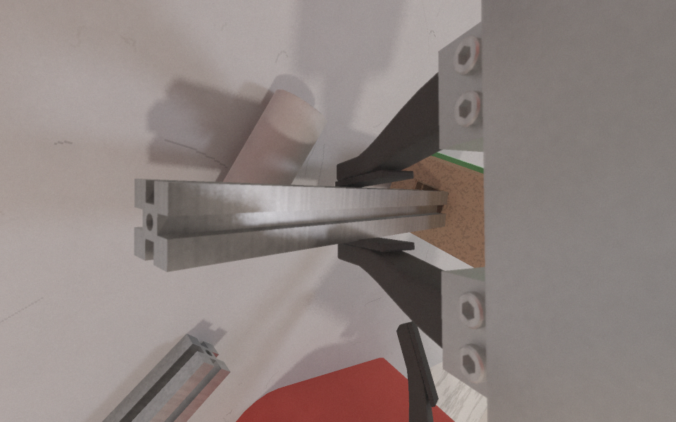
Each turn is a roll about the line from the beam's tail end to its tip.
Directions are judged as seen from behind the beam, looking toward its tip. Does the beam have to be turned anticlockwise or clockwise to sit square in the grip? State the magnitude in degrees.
Anticlockwise, 7°
